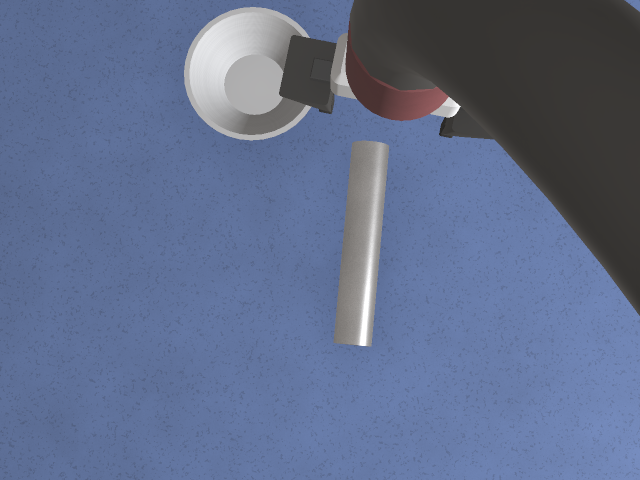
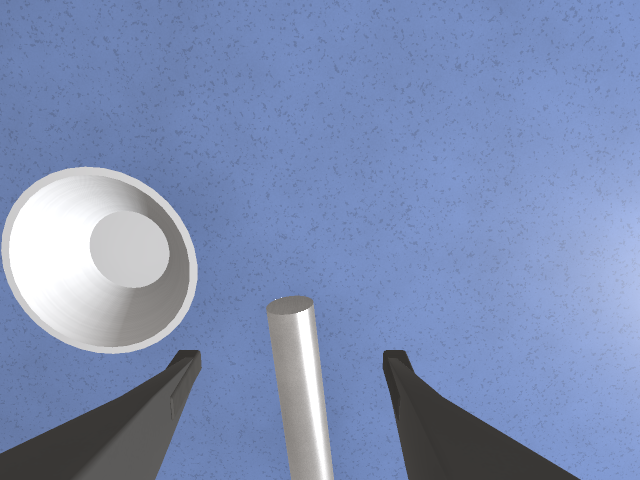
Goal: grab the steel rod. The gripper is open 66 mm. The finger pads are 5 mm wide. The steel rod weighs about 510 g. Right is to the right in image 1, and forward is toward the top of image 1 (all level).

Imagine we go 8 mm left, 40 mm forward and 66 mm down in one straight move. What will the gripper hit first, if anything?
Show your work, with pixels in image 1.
Path of the gripper's tip: [386, 118] to [367, 83]
Height above the table: 75 mm to 9 mm
After 51 mm, a finger hits the bowl at [314, 77].
Answer: The bowl
